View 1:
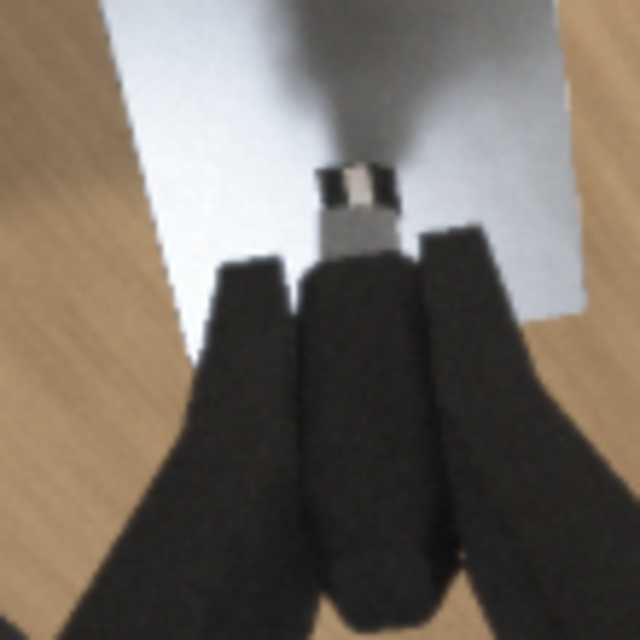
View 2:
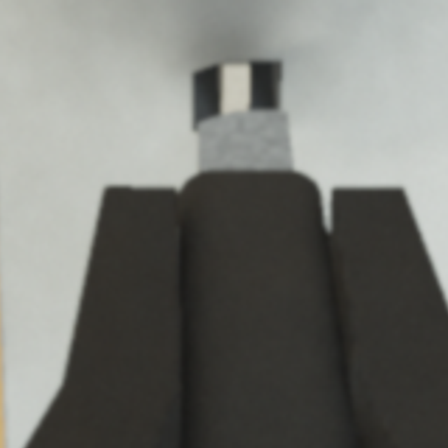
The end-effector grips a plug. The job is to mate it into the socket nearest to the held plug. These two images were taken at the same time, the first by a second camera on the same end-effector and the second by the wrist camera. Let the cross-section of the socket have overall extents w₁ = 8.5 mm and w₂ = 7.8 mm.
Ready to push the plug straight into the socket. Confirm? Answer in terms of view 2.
Yes. It's lined up and straight, so guide it straight in.
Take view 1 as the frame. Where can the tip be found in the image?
(361, 238)
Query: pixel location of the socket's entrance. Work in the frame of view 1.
(360, 198)
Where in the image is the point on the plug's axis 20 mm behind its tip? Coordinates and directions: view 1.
(370, 372)
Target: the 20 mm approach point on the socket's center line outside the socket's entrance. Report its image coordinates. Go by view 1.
(369, 323)
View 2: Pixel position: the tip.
(241, 150)
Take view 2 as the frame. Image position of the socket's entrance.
(236, 102)
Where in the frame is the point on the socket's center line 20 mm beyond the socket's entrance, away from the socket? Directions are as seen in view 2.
(247, 245)
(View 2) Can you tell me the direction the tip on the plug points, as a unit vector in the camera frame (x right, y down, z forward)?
[0.00, -0.39, 0.92]
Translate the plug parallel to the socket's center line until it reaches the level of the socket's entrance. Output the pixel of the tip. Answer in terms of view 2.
(238, 103)
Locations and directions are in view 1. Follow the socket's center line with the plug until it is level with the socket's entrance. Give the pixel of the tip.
(358, 197)
